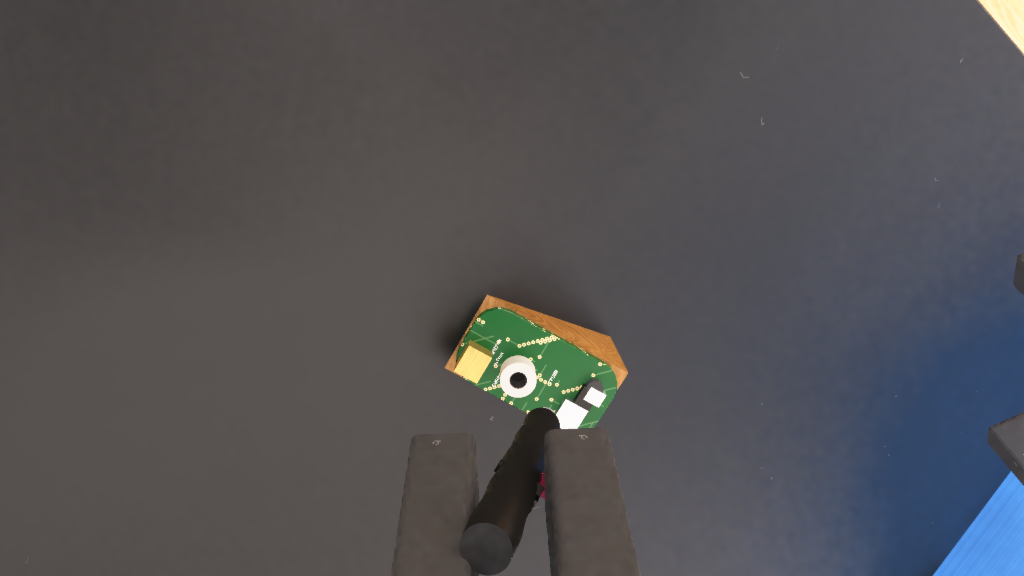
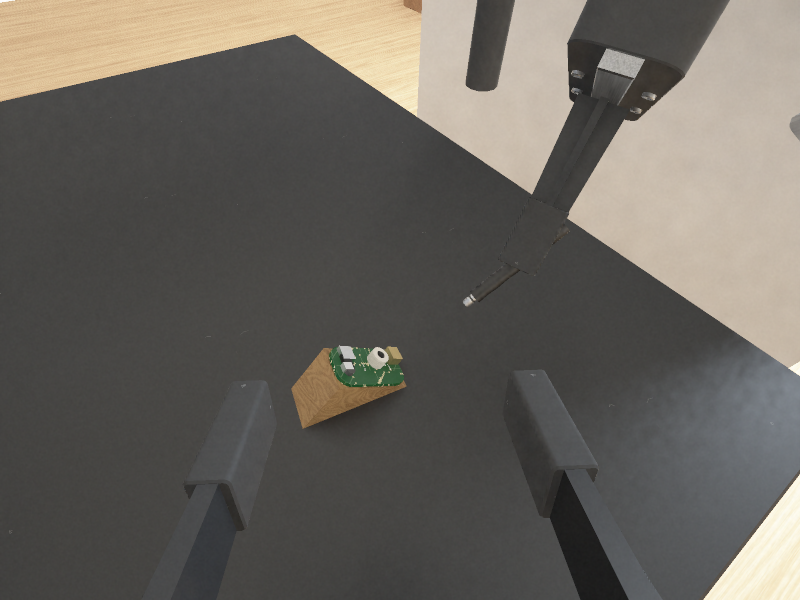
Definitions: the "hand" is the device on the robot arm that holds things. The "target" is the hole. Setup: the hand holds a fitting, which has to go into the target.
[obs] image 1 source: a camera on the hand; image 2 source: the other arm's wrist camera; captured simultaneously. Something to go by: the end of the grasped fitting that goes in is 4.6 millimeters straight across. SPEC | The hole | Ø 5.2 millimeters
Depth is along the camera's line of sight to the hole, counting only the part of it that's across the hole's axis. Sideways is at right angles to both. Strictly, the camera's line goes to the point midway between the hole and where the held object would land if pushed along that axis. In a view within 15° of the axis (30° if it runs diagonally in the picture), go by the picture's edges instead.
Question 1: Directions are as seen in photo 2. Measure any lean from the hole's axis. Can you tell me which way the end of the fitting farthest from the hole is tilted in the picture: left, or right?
Right
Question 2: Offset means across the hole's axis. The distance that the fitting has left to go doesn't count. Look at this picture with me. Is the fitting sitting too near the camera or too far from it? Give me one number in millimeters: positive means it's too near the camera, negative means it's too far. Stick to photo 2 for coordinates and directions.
+5.0 mm
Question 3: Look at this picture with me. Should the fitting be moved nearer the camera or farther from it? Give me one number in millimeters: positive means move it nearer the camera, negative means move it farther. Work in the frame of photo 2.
-5.0 mm
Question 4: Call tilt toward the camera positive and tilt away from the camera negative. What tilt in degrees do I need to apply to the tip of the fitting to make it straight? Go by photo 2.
-10.7°
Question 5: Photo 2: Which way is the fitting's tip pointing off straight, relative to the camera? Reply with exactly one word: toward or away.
toward
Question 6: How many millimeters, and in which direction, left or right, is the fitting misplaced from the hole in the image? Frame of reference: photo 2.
15.9 mm, right
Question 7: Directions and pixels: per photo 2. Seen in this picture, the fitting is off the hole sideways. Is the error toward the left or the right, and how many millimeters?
Toward the right, 15.9 mm
